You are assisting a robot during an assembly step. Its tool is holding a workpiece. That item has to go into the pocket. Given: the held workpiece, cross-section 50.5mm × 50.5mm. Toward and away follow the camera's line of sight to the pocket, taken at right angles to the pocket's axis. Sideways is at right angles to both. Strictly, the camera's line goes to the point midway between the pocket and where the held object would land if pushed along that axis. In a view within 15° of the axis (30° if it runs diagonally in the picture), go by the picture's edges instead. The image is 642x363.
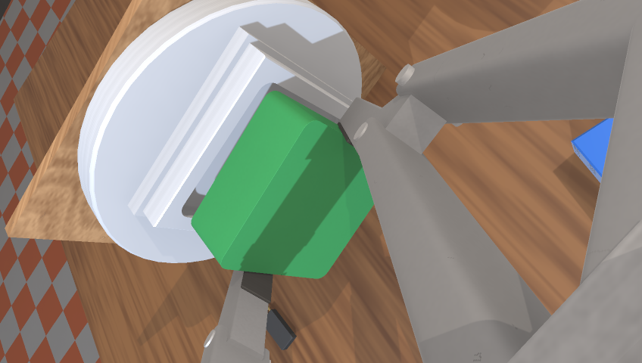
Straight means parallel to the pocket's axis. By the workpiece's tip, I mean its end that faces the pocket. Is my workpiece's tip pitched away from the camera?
Yes.
